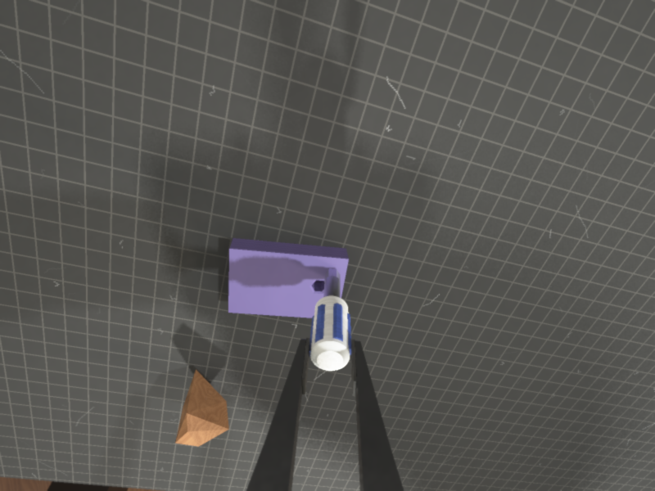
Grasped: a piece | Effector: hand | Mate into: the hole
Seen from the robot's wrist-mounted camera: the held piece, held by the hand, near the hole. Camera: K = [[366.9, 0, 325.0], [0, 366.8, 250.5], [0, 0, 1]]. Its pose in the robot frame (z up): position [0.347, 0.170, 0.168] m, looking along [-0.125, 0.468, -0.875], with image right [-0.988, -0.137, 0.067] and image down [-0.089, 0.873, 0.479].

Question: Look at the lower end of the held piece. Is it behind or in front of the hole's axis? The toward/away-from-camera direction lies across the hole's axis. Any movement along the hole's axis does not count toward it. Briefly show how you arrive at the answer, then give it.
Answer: Tip at [332, 273], hole at [319, 286]
Gap along the axis ≈ 0.6 mm
Pushed straight in, it lands at [332, 273]
Its miss has a component of 11.8 px toward the viewer
Scale that way ≈ 1.33 px/mm
Offset = 11.8 / 1.33 = 8.9 mm
Answer: in front
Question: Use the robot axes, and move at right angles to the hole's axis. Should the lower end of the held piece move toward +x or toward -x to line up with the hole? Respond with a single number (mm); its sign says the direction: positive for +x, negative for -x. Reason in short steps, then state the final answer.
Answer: Move to the right ≈ -9.5 mm, along [-0.97, -0.24, 0.00]
Move away from the viewer ≈ 8.9 mm, along [-0.24, 0.97, 0.00]
x: -9.5 × -0.97 + 8.9 × -0.24 = 7.1 mm
Answer: 7.1
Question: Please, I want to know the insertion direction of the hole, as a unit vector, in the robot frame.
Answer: [0.00, 0.00, -1.00]
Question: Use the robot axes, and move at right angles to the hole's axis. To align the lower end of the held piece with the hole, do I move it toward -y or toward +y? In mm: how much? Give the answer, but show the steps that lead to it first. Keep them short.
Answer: Move to the right ≈ -9.5 mm, along [-0.97, -0.24, 0.00]
Move away from the viewer ≈ 8.9 mm, along [-0.24, 0.97, 0.00]
y: -9.5 × -0.24 + 8.9 × 0.97 = 10.9 mm
Answer: +y, 10.9 mm
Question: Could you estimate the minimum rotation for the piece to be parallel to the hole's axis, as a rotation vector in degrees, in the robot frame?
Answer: [0, -6, 0]
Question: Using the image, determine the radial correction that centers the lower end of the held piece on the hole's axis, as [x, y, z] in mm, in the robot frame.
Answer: [7.1, 10.9, 0.0]
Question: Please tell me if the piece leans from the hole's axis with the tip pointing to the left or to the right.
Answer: right
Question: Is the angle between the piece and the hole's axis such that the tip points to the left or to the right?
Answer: right
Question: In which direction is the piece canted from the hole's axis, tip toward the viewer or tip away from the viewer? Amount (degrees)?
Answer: away, 1°
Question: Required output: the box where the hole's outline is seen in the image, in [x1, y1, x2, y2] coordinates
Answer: [311, 281, 326, 292]
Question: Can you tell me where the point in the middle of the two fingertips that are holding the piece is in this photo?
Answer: [330, 345]
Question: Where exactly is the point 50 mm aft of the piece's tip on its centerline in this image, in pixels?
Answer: [331, 325]
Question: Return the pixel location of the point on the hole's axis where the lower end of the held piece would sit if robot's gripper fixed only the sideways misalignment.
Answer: [319, 287]
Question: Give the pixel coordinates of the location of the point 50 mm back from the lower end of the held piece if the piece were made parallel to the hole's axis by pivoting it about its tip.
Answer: [340, 326]
